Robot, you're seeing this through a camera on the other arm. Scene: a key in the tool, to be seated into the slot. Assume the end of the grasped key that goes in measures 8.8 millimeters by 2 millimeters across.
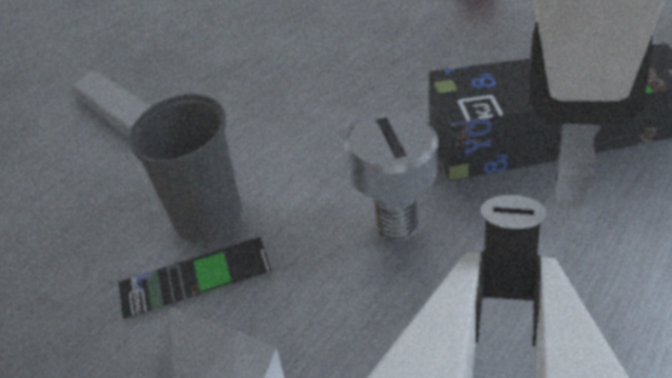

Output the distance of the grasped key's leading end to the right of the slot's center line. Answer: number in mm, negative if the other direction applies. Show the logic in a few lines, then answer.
Tip at (573, 206), slot at (513, 211)
Gap along the axis ≈ 2.3 mm
Pushed straight in, it lands at (572, 215)
Its miss has a component of 58.9 px to the right
Scale that way ≈ 4.42 px/mm
Offset = 58.9 / 4.42 = 13.3 mm
Answer: 13.3
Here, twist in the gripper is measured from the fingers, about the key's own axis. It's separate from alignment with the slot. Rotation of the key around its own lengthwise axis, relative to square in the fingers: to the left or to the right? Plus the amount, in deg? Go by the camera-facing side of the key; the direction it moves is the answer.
1° right
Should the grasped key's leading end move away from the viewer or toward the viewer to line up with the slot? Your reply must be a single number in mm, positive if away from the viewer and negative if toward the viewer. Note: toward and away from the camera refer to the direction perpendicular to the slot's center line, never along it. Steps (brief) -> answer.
Tip at (573, 206), slot at (513, 211)
Gap along the axis ≈ 2.3 mm
Pushed straight in, it lands at (572, 215)
Its miss has a component of 1.2 px away from the viewer
Scale that way ≈ 2.22 px/mm
Offset = 1.2 / 2.22 = 0.5 mm
Answer: -0.5
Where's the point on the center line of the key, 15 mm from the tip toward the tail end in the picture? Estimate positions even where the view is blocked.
(580, 146)
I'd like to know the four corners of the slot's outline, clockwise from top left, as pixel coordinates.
(493, 206), (534, 209), (534, 215), (492, 212)
